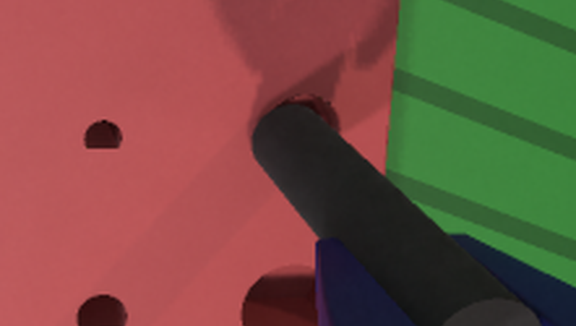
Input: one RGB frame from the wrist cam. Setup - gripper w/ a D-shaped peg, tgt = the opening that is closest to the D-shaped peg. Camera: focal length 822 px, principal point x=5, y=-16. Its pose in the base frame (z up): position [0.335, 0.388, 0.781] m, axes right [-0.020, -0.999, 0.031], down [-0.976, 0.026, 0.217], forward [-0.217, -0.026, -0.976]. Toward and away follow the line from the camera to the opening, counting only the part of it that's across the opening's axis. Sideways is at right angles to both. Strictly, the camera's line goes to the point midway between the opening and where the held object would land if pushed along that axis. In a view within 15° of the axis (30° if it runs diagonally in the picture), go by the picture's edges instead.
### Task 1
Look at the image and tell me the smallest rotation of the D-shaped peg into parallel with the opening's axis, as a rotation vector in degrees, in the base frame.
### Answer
[-3, 2, 0]

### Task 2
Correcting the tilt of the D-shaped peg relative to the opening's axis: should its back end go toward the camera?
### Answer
Yes

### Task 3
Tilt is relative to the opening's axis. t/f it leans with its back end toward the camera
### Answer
false

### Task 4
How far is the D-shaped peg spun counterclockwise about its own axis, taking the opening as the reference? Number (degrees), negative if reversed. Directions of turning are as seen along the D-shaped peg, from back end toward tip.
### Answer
0.8

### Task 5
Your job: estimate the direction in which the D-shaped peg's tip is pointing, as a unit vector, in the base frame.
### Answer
[0.04, 0.05, -1.00]

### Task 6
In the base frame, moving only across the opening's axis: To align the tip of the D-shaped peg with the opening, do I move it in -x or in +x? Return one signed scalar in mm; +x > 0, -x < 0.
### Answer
0.3

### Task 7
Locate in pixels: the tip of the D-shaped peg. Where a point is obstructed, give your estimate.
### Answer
x=288, y=139

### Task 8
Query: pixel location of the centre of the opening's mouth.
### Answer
x=302, y=132

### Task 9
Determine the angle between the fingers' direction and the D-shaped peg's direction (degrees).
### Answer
4.8 deg

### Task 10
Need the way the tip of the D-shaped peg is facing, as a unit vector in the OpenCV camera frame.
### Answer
[-0.08, -0.26, 0.96]

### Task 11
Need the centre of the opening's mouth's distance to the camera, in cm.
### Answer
17.9 cm

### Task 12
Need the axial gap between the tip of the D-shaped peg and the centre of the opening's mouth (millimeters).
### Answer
2.7 mm

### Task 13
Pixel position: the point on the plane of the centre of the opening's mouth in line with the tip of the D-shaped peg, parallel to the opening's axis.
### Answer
x=283, y=134

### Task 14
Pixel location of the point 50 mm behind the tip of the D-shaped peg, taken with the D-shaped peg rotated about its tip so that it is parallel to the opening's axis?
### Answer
x=420, y=284
